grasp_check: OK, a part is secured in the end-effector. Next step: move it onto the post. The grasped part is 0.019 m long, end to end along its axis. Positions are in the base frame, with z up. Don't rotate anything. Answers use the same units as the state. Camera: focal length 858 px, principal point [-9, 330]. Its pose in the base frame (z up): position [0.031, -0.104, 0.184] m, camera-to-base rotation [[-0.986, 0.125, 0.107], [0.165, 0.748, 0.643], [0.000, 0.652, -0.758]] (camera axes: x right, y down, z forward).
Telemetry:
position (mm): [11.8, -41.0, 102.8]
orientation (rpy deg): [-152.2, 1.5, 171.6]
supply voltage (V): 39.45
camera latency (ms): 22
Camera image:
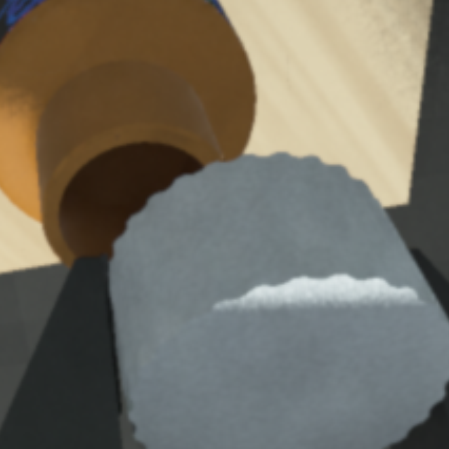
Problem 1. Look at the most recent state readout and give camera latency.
22 ms
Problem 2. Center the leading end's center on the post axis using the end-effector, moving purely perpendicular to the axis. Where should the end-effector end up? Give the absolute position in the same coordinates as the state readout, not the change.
[22.3, -42.7, 102.8]
